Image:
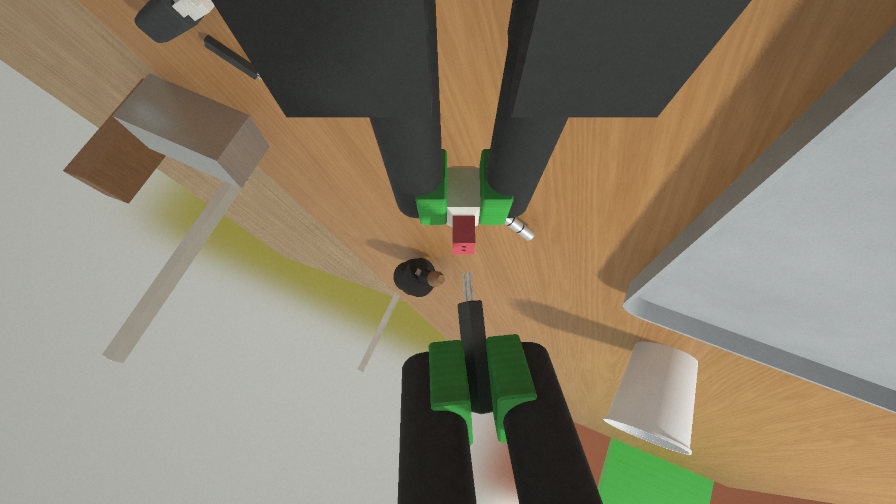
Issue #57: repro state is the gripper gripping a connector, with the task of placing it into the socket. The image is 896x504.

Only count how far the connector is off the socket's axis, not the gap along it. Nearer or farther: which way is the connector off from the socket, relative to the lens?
Nearer
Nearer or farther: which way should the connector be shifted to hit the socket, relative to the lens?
Farther
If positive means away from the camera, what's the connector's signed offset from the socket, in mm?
-8.6 mm
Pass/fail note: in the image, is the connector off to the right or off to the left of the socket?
Off to the right
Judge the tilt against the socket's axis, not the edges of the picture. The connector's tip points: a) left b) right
a
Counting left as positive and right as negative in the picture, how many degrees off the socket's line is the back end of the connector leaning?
-5.2°
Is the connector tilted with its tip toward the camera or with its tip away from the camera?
It's tilted 10.4° with its tip toward the camera.
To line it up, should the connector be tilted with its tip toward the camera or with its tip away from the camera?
Tilt it 10.4° with its tip away from the camera.
